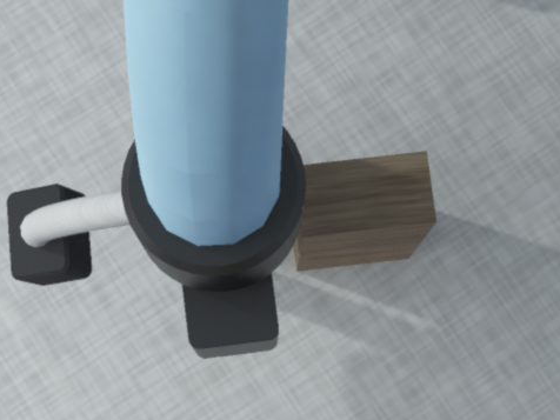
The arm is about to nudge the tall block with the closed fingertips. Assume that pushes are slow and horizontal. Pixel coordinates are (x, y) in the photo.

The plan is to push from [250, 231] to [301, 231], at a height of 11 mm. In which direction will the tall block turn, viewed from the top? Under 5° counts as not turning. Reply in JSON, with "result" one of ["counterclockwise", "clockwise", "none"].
{"result": "none"}
